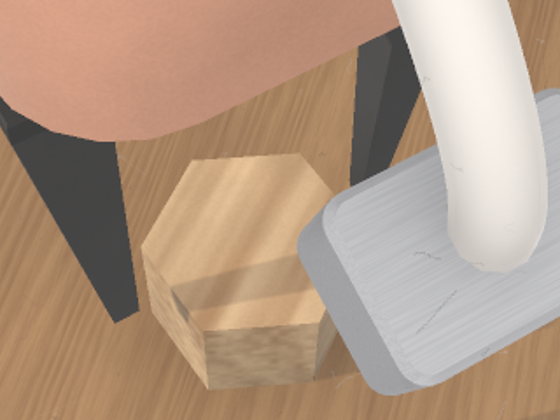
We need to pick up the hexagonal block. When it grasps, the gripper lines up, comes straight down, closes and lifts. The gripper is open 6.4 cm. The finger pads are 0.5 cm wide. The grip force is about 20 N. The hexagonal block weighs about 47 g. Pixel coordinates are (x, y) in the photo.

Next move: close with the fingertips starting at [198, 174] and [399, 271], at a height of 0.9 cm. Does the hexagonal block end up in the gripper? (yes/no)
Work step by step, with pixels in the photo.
Way in: clear.
The fingers overlap it by 2.9 cm from their tips.
They only catch its edge, so the first finger pushes it aside.
Answer: no
